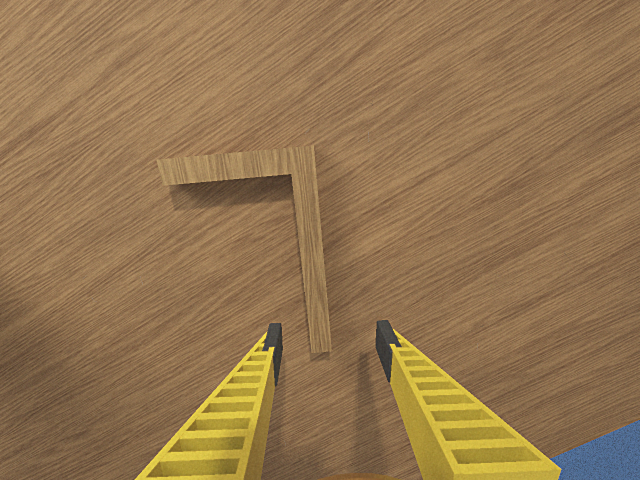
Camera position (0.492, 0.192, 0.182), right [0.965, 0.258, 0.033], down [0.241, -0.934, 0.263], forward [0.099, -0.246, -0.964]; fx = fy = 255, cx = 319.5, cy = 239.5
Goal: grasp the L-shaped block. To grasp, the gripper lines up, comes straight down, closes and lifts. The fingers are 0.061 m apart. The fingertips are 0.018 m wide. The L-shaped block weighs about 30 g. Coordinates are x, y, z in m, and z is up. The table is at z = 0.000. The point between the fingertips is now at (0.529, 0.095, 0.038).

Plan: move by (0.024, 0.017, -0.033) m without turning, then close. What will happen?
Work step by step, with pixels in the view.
Open fingertips: (323, 297) and (402, 295)
Their height above the table: 0.006 m
Way in: a finger hits the L-shaped block at (323, 313).
Answer: A finger hits the L-shaped block on the way in.
